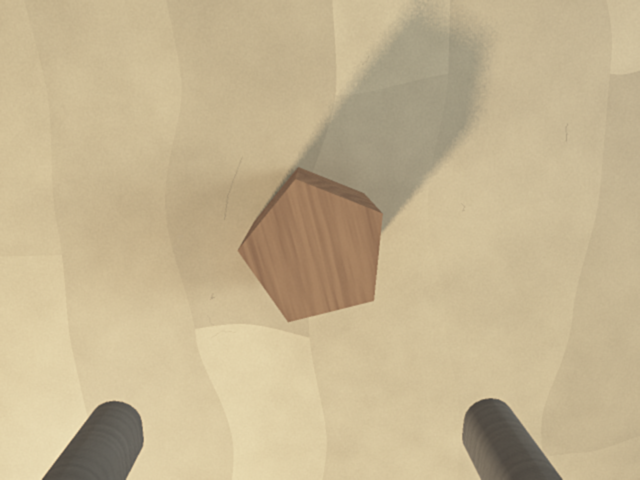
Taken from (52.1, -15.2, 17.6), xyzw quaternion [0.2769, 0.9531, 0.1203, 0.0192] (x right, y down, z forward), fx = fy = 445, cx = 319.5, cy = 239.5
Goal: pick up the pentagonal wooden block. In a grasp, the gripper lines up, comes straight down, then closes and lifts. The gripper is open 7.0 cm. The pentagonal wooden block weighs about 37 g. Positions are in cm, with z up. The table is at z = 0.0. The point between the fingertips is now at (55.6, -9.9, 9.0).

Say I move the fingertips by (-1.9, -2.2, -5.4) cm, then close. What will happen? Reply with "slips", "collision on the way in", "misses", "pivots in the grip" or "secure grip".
secure grip

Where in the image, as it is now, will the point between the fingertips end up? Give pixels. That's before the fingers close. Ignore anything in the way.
(317, 242)

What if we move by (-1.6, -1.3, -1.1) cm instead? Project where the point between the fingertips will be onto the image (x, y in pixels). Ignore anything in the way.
(333, 322)

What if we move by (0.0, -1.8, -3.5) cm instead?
(270, 301)

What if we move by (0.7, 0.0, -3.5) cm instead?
(284, 361)

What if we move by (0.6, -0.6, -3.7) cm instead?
(278, 340)

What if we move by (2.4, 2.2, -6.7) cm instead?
(284, 383)

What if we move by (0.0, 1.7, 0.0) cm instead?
(344, 477)

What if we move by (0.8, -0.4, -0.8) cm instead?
(266, 406)
